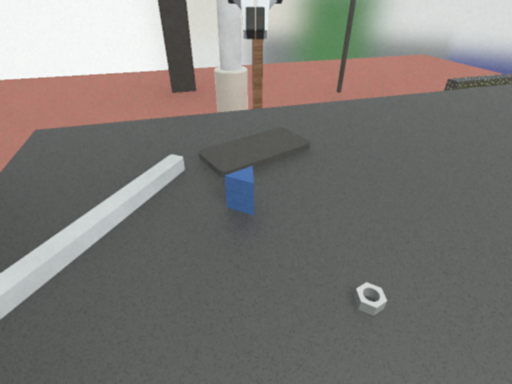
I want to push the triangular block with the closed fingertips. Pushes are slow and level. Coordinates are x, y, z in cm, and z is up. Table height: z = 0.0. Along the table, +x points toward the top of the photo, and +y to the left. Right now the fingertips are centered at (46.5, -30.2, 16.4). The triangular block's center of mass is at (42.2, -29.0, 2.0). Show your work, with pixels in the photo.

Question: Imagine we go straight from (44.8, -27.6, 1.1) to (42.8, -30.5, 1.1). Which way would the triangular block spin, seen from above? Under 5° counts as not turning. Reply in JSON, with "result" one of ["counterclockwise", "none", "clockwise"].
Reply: Center of mass: (244, 191)
Path: (233, 184) to (258, 194)
Looking along the push, its line passes 1.4 cm left of the center of mass.
Pushing on the left turns it clockwise.
Answer: {"result": "clockwise"}
